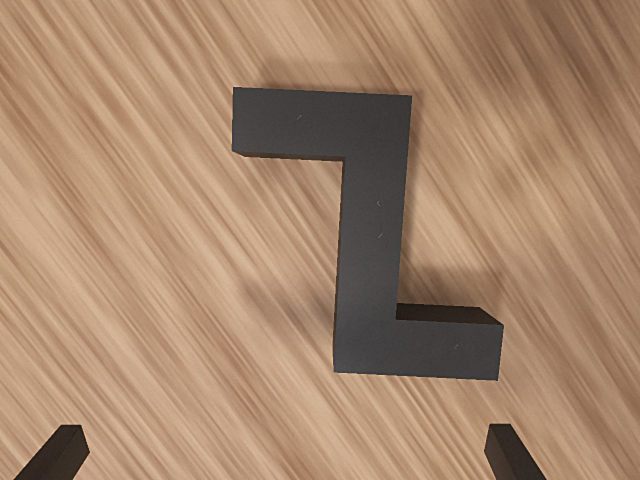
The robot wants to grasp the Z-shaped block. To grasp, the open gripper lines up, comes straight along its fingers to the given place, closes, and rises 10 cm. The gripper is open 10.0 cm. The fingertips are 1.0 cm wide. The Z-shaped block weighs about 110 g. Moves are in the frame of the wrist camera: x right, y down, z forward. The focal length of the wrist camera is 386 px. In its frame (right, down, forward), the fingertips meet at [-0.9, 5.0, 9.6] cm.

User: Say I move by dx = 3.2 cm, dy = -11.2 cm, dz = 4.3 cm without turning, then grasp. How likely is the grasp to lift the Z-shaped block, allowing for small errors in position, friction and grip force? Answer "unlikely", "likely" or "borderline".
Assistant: unlikely
